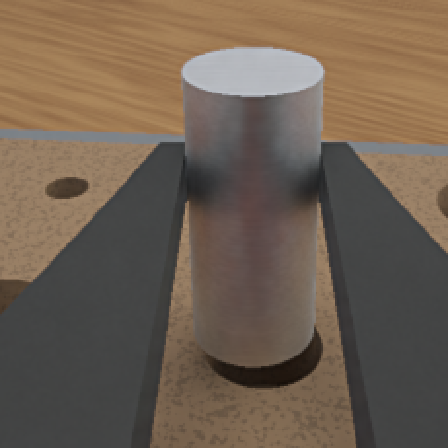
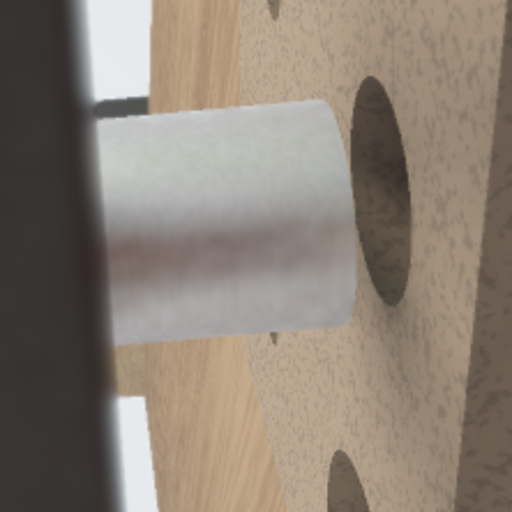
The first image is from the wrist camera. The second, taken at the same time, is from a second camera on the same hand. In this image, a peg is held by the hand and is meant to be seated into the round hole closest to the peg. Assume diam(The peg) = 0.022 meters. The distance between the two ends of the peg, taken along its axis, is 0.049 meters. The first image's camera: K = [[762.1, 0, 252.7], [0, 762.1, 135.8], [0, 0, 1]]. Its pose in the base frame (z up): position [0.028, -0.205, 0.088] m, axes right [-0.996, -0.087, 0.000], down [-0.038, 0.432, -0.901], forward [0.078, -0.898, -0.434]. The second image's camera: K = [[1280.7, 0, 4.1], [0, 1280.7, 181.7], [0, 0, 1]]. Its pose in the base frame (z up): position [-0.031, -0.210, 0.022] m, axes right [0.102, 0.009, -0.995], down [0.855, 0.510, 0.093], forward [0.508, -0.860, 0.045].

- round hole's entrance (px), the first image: (263,344)
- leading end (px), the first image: (253,325)
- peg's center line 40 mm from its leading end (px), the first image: (253,125)
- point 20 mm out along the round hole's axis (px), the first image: (263,254)
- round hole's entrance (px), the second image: (378,191)
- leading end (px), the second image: (329,212)
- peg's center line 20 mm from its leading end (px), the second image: (123,230)
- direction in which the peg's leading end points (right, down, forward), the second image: [0.99, -0.09, -0.06]
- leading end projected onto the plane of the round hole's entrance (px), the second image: (378,208)
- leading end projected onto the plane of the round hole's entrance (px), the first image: (253,344)

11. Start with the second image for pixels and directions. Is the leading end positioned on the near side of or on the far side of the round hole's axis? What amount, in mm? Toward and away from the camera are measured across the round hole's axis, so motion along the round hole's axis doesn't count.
far side, 1 mm

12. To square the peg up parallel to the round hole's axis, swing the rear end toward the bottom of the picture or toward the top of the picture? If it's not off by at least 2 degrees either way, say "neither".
neither
